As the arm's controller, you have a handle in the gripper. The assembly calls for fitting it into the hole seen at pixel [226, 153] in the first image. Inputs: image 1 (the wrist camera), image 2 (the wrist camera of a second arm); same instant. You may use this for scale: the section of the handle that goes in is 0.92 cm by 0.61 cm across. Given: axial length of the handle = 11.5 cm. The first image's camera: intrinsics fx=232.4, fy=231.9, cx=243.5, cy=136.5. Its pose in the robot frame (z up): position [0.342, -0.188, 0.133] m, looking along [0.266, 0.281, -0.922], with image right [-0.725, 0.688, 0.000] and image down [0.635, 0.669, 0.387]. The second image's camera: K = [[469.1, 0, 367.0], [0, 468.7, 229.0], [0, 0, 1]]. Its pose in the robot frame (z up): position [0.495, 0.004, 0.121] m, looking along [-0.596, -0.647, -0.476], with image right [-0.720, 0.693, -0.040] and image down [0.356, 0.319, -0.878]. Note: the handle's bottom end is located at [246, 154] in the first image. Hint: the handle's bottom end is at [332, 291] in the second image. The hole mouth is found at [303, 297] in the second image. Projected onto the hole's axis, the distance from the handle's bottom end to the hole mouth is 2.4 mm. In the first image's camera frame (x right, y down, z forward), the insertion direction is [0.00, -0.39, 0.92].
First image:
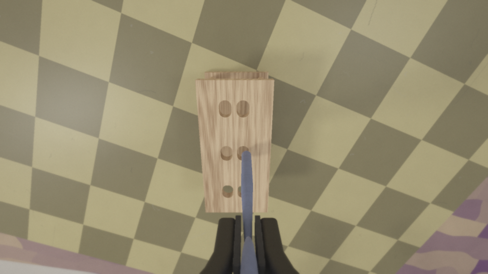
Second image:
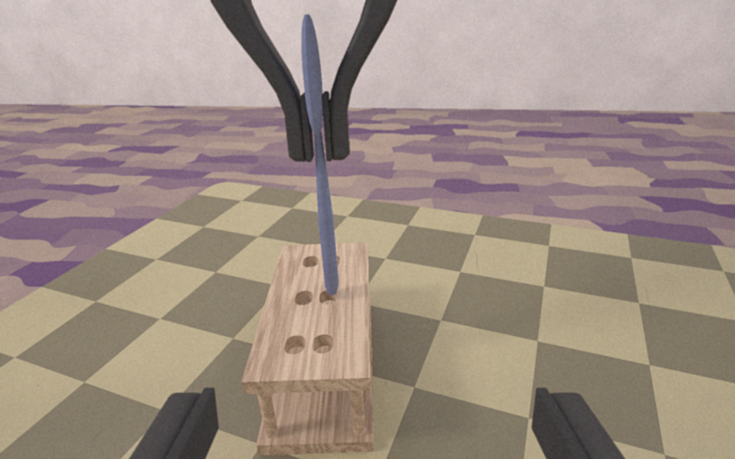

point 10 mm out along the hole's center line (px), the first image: [225, 160]
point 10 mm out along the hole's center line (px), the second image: [301, 279]
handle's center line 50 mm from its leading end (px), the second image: [323, 190]
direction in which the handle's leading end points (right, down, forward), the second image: [0.04, 0.88, 0.48]
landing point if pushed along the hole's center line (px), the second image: [332, 296]
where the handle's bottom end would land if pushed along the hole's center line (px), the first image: [246, 152]
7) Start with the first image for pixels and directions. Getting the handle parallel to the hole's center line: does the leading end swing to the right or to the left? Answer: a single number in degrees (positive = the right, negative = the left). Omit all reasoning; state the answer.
0
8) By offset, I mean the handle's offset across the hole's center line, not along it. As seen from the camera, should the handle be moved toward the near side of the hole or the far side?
far
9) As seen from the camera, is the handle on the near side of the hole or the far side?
near
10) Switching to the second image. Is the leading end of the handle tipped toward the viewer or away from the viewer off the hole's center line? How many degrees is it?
0 deg
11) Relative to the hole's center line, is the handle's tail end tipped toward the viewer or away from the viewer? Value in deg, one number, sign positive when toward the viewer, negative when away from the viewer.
0
